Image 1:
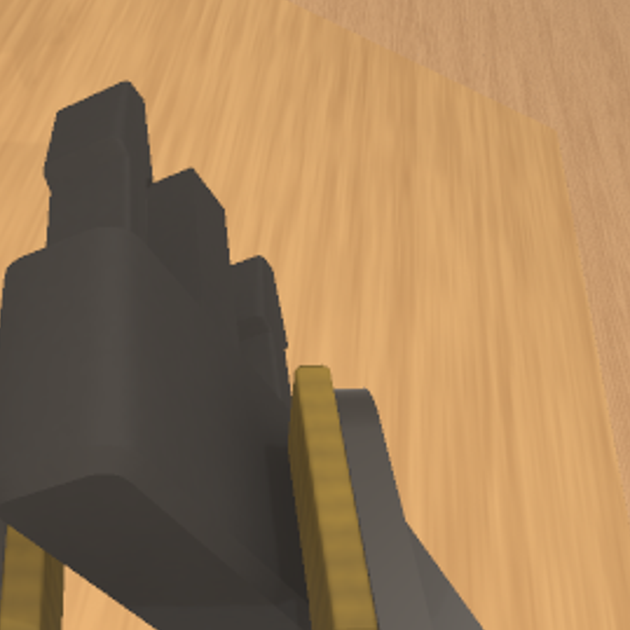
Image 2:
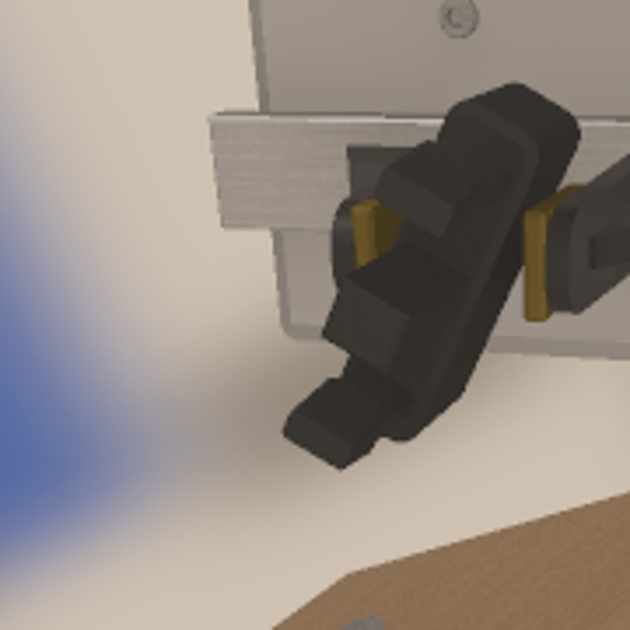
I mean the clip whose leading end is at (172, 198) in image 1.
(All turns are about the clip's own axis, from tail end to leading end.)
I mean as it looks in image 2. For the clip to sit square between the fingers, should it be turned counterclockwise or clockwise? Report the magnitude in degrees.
Counterclockwise, 27°
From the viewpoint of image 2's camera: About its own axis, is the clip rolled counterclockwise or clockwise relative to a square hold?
Clockwise
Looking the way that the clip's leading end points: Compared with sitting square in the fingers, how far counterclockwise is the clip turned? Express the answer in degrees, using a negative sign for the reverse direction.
+27
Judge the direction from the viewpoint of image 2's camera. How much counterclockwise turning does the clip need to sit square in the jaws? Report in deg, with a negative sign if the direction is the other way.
+27
